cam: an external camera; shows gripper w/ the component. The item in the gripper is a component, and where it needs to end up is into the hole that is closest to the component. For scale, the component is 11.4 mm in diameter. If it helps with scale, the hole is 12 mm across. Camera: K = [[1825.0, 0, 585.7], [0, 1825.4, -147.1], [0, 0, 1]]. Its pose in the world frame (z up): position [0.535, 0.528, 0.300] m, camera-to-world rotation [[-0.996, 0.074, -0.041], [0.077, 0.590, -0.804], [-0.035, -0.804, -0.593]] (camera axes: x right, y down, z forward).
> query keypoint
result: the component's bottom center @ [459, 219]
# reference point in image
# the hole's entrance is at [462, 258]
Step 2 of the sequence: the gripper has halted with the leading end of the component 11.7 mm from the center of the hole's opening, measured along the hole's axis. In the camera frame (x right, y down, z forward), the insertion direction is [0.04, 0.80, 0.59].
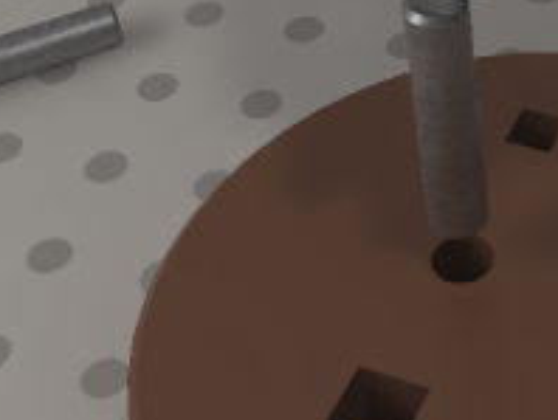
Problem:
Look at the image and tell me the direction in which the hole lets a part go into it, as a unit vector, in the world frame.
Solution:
[0.00, 0.00, -1.00]
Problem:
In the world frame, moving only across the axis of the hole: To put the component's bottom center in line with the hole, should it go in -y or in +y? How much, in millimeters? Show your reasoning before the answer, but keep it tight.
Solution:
Move right ≈ -0.2 mm, along [-1.00, -0.06, 0.00]
Move away from the camera ≈ 0.7 mm, along [0.06, -1.00, 0.00]
y: -0.2 × -0.06 + 0.7 × -1.0 = -0.7 mm
=> 0.7 mm -y
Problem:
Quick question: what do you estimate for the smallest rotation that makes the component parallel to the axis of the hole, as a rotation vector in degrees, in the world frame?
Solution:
[0, 0, 0]
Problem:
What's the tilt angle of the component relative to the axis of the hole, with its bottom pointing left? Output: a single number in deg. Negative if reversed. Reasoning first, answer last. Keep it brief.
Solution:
Bottom at [459, 219]
30 mm back along its center line: [446, 102]
If it were straight, that would be at [446, 102]
The difference has a component of 0.0 px left
At about 5.73 px/mm, that's 0.0 / 5.73 = 0.0 mm
Its top leans asin(0.0 / 30) = 0° that way
=> 0
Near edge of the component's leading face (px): [461, 237]
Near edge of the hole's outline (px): [465, 283]
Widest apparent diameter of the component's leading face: 49 px
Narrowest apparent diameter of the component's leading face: 36 px
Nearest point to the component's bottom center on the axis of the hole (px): [457, 216]
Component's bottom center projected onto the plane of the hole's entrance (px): [463, 261]
